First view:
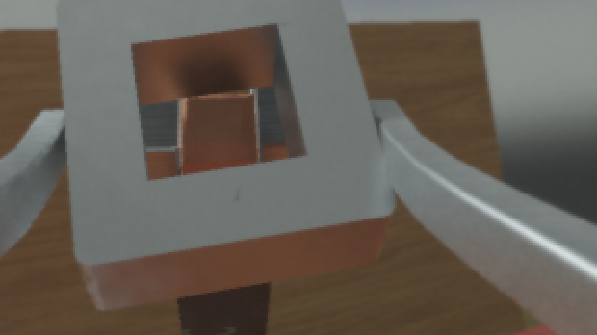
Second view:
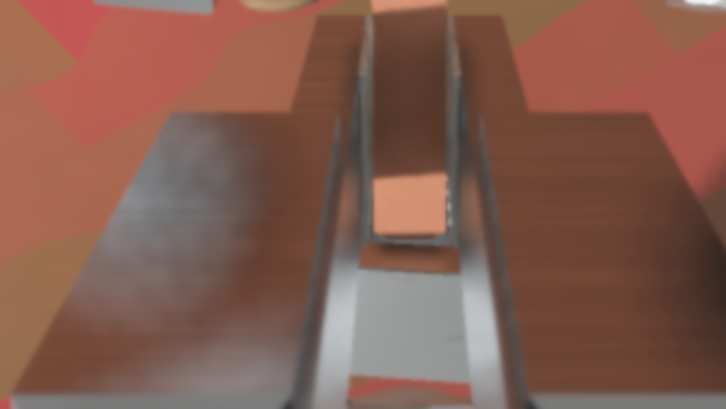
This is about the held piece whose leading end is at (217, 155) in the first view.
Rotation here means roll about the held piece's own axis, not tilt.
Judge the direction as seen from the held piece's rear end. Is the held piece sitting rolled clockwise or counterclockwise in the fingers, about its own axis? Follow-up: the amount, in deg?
counterclockwise, 8 deg

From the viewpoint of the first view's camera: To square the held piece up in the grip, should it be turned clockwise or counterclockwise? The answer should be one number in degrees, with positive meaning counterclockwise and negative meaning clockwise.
-8

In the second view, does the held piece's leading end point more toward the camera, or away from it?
toward

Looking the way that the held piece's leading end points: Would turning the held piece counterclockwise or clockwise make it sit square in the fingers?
clockwise

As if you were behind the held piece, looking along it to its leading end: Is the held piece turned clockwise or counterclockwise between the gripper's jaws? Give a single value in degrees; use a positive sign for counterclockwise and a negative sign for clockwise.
+8
